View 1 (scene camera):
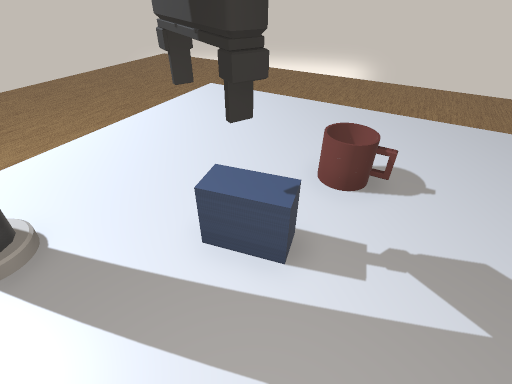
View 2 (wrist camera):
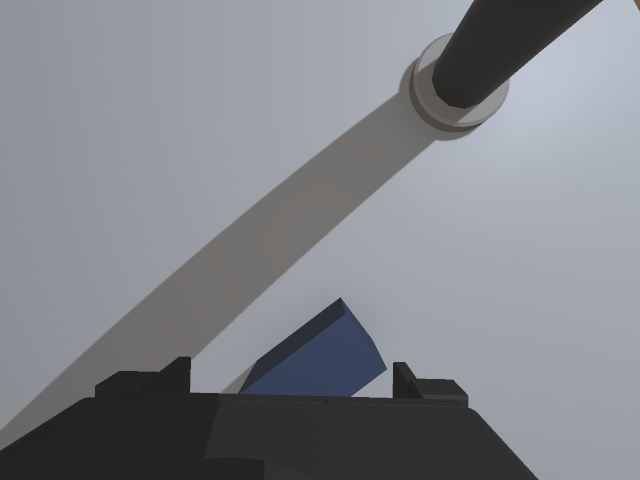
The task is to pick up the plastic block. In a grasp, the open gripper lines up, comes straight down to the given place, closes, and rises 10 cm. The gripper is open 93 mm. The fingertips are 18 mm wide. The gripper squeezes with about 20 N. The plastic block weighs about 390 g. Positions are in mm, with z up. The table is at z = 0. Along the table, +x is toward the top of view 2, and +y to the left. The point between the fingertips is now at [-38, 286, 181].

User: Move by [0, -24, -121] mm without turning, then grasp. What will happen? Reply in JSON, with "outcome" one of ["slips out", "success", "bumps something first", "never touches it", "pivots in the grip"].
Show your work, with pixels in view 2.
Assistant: Open fingertips: [278, 319] and [393, 322]
Their height above the table: 60 mm
Way in: clear.
The fingers overlap it by 22 mm from their tips.
They meet a corner or a slope.
That's too steep for friction to hold.
Answer: {"outcome": "slips out"}

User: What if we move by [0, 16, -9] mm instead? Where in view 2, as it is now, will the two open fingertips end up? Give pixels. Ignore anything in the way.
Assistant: [164, 367] and [355, 372]

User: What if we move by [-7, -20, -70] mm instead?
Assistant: [261, 347] and [402, 350]
